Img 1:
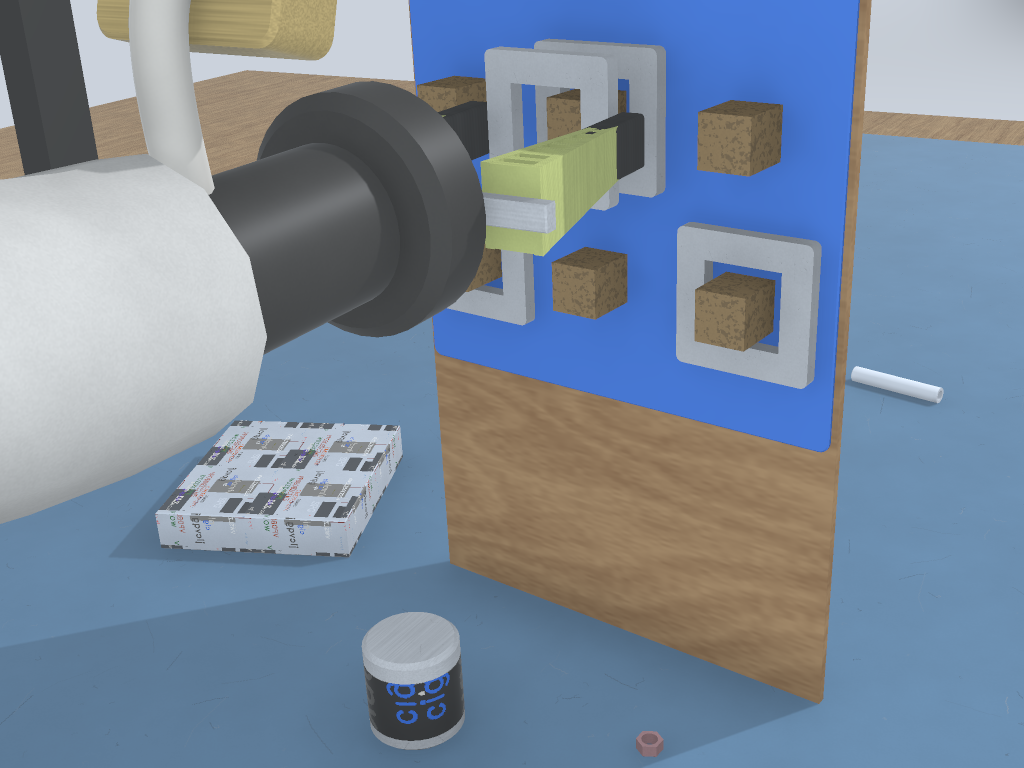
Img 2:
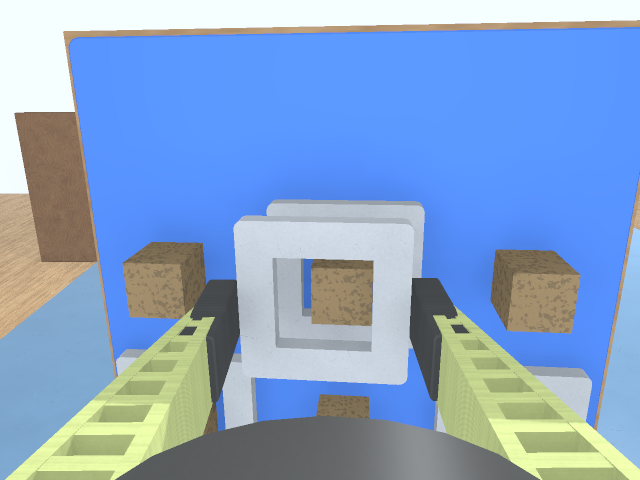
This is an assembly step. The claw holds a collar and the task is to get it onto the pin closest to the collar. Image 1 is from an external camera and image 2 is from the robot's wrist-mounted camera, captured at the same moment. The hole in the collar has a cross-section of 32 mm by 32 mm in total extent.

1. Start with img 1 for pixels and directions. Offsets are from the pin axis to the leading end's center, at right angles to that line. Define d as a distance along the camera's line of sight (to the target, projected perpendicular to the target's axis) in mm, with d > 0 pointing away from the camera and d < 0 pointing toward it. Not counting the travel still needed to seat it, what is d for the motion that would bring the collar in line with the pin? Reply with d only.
-5.3
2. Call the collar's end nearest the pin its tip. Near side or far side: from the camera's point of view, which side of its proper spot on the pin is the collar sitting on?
Far side
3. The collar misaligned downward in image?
No
